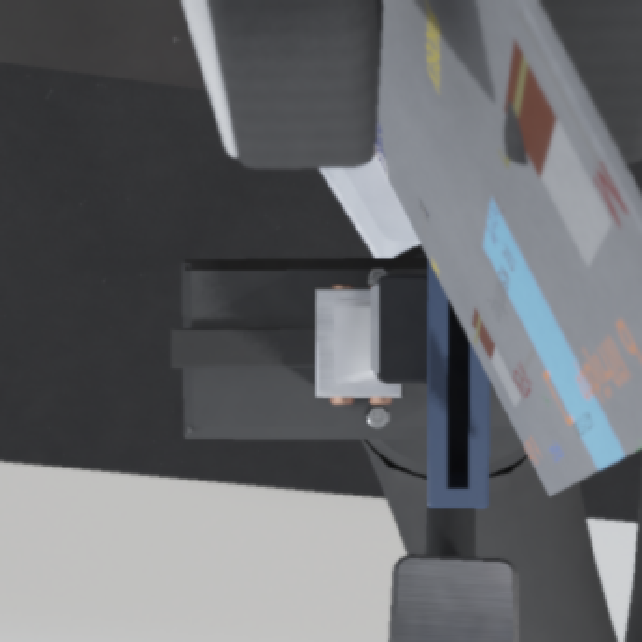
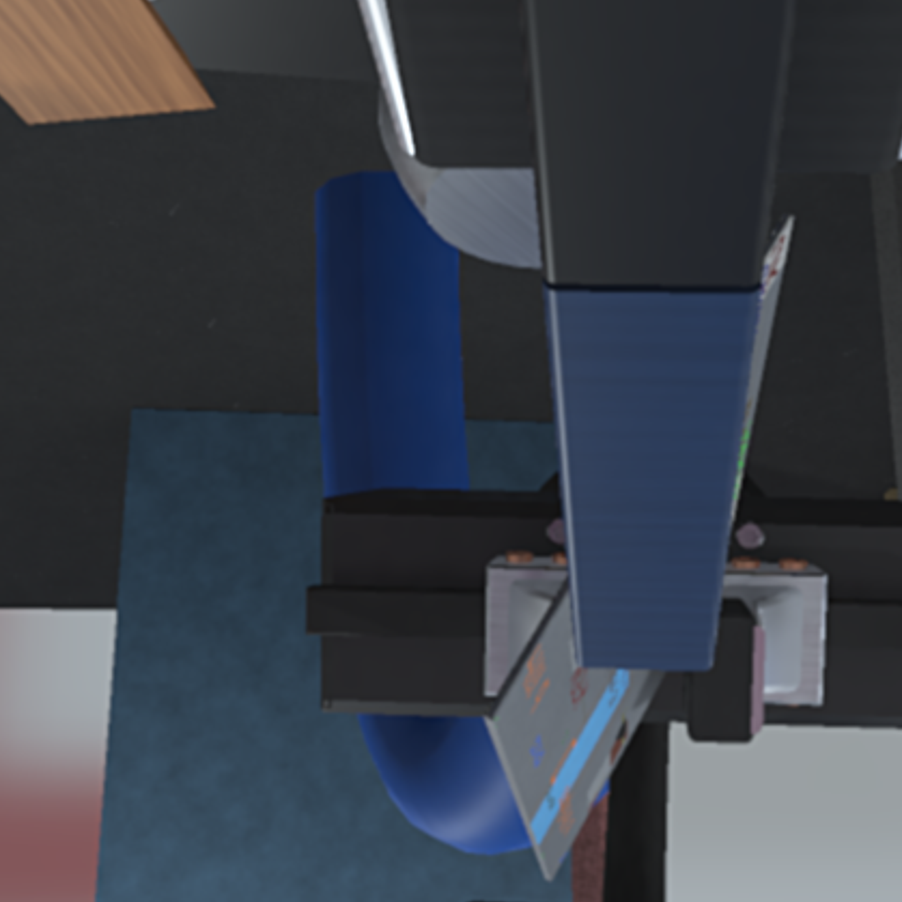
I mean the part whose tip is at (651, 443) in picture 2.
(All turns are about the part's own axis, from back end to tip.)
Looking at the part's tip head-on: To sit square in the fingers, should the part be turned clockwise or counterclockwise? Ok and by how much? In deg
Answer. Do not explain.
Counterclockwise, 27°
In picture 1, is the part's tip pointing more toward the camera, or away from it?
Away
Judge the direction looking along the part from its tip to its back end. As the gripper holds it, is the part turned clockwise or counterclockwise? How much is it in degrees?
Clockwise, 27°
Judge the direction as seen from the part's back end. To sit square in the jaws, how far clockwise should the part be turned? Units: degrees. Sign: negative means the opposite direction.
27
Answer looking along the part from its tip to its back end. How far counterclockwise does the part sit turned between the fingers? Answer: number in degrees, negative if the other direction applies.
-27
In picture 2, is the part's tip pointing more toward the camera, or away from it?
Toward
